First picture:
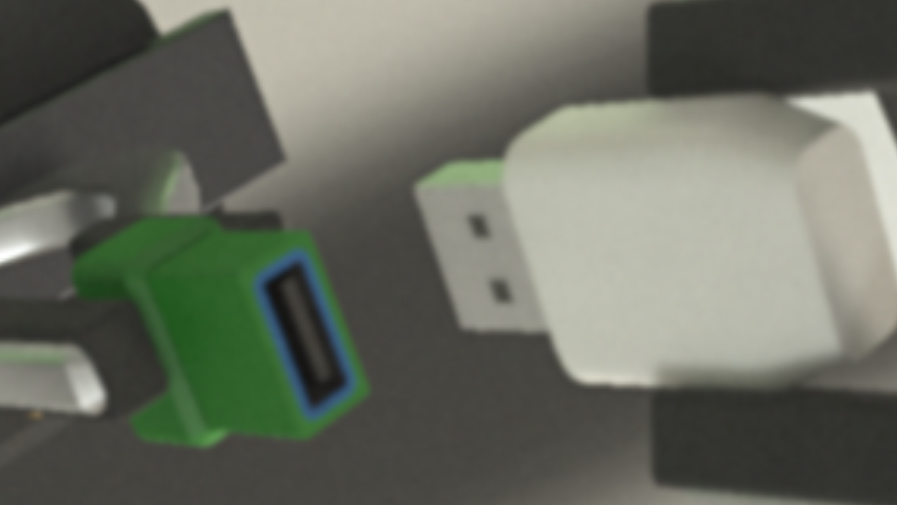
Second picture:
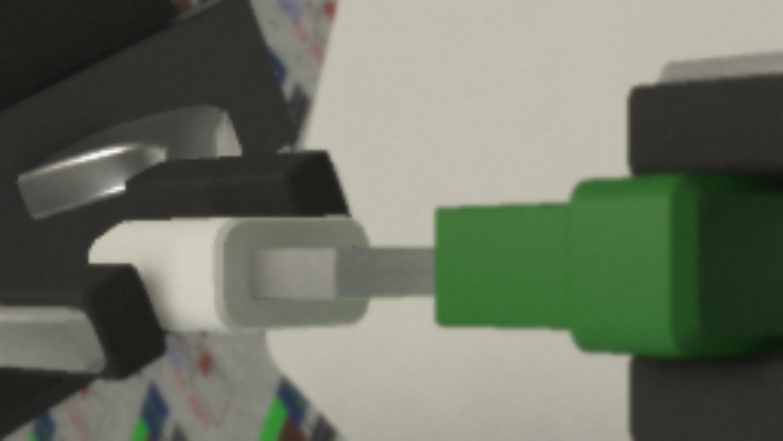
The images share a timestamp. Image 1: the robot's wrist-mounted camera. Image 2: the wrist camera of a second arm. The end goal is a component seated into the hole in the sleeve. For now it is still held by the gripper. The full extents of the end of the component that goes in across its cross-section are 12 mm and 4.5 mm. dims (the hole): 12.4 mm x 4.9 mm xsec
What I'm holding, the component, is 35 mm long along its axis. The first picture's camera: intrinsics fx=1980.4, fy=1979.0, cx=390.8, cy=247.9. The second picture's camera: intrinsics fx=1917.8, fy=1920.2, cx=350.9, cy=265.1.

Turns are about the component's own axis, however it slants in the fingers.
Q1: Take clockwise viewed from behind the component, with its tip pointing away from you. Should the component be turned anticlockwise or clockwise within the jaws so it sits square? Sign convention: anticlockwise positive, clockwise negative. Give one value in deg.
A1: -25

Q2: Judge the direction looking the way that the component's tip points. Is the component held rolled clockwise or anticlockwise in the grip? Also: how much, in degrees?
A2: 25° anticlockwise

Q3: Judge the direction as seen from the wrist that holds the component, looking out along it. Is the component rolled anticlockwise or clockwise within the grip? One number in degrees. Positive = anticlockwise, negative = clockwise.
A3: 25

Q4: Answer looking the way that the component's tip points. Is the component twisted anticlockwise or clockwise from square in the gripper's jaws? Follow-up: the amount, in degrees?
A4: 25° anticlockwise
